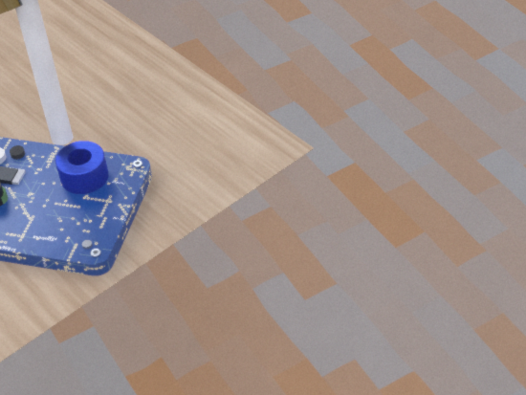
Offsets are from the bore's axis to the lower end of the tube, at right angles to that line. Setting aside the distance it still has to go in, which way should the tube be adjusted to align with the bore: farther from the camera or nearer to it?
Nearer

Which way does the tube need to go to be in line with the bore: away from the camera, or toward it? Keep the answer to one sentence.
It needs to go toward the camera.

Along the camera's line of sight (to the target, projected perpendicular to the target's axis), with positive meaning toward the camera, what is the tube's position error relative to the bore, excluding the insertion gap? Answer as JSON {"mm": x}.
{"mm": -9.0}

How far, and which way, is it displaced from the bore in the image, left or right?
4.8 mm left

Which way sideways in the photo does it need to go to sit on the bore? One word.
right

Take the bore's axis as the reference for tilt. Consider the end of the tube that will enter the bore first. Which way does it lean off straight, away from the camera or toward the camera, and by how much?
Toward the camera, 7°

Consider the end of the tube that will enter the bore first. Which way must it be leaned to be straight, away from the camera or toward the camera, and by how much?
Away from the camera, 7°
